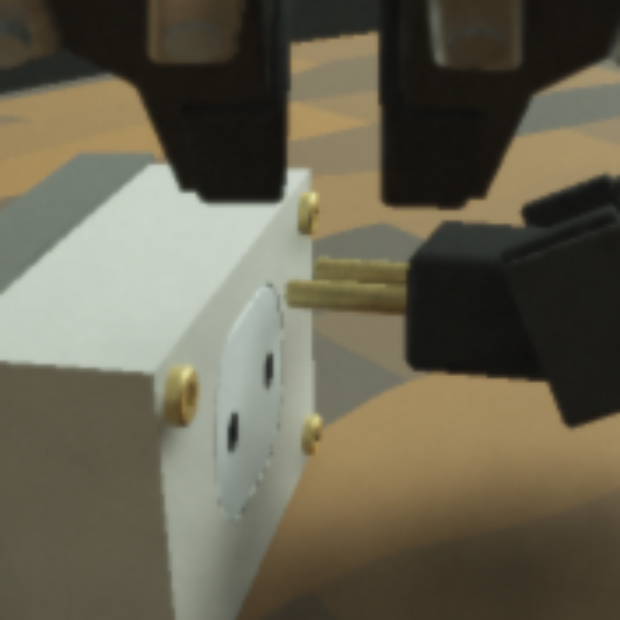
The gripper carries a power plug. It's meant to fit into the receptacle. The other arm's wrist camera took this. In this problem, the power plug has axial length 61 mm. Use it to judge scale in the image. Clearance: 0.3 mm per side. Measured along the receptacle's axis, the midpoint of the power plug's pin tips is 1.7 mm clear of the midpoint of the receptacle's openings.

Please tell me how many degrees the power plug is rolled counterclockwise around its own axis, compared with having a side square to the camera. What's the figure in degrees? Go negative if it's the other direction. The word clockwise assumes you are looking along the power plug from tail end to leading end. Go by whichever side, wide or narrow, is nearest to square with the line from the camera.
11
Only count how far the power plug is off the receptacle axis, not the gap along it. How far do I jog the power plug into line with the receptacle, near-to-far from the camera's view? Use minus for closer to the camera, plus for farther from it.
-18 mm
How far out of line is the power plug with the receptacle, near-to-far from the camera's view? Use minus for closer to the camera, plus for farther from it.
+18 mm
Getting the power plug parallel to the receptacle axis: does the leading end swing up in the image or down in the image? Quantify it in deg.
up, 1 degree
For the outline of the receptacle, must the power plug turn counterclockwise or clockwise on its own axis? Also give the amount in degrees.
counterclockwise, 11 degrees
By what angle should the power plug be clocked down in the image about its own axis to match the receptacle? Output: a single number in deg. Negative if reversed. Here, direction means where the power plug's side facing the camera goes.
11
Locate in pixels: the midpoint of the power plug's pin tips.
(302, 281)
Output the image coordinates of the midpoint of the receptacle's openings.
(251, 400)
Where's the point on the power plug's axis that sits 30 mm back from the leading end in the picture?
(498, 295)
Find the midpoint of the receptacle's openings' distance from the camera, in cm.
17.0 cm
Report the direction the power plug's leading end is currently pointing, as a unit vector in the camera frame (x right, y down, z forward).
[-0.97, -0.10, 0.22]
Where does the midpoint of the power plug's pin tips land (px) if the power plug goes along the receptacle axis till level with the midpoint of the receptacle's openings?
(291, 280)
